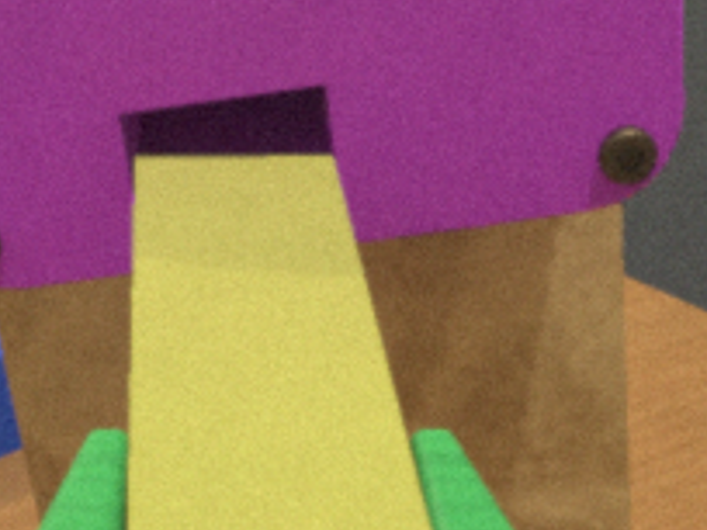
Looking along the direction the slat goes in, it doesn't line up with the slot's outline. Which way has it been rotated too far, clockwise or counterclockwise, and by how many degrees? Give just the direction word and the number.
clockwise 8

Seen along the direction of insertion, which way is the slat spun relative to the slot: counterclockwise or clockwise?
It's spun clockwise.

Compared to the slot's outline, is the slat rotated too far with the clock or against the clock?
with

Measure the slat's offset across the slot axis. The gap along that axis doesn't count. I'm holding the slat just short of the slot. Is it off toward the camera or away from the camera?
It's off away from the camera.

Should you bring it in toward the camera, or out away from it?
In toward the camera
